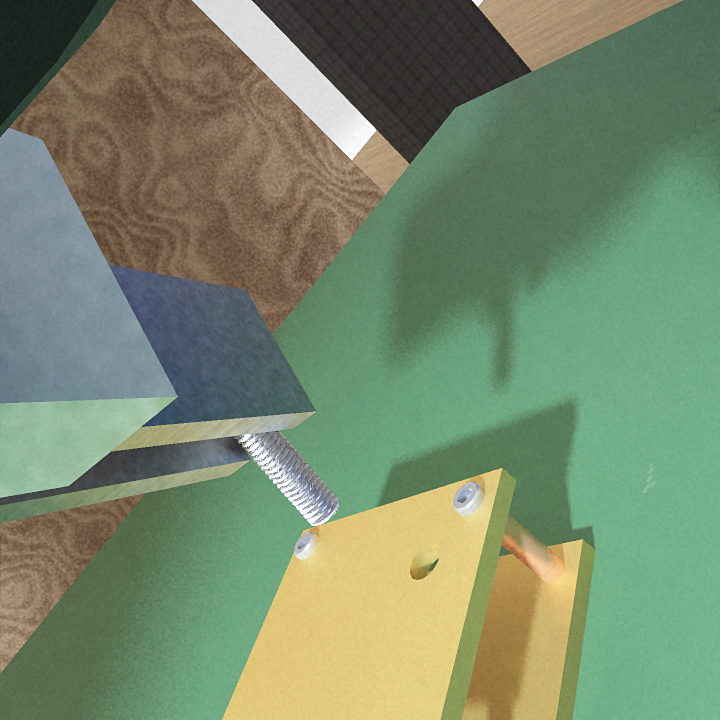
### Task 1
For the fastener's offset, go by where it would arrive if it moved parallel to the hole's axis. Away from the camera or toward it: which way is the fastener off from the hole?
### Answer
toward

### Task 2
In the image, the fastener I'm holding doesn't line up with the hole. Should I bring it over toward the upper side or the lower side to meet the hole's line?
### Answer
upper

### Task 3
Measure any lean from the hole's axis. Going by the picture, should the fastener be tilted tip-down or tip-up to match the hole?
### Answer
tip-up
